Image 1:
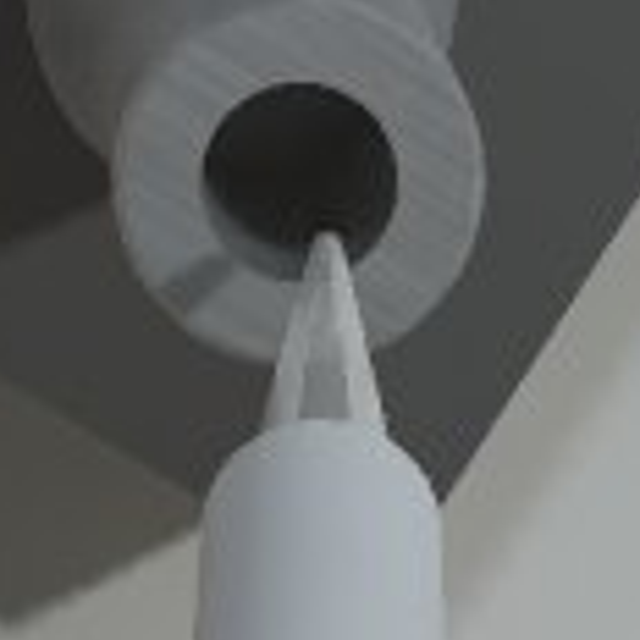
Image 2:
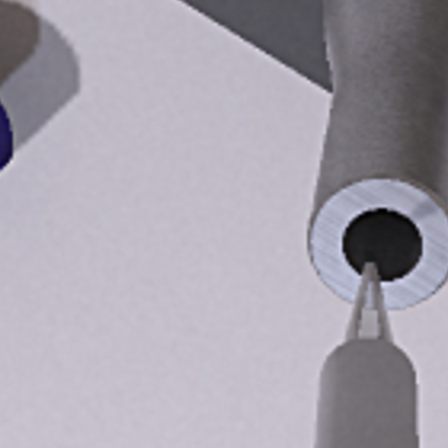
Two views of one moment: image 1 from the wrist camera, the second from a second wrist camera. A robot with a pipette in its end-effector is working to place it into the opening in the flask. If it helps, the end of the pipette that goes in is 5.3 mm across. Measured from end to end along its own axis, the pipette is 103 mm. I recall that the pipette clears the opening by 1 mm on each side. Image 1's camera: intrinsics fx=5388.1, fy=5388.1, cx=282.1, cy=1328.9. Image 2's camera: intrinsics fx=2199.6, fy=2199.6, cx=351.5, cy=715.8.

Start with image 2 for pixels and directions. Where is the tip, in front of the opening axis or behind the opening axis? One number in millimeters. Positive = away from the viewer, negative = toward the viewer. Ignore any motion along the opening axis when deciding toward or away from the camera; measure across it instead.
-1.1

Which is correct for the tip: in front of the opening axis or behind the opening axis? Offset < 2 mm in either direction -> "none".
none

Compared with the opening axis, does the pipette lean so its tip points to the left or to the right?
Left

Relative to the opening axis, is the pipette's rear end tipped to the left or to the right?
Right

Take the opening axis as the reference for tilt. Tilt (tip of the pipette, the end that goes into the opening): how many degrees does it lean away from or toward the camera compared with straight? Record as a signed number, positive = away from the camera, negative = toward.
10°

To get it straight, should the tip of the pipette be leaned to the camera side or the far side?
Lean it 10° to the camera side.

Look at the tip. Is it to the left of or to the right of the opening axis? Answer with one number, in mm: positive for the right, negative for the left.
-0.8

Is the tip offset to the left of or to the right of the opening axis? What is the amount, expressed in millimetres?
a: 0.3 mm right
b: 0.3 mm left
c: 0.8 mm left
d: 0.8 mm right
c
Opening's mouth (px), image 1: [299, 183]
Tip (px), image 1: [327, 247]
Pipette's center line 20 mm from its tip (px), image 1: [322, 454]
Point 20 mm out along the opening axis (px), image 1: [328, 280]
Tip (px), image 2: [370, 267]
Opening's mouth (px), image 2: [382, 245]
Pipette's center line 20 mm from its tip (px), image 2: [368, 351]
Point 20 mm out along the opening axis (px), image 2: [367, 361]
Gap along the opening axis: 6.4 mm
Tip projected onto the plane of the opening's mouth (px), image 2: [375, 232]
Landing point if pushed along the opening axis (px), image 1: [317, 217]

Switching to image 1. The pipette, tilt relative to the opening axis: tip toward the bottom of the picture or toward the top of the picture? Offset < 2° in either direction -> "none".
Up
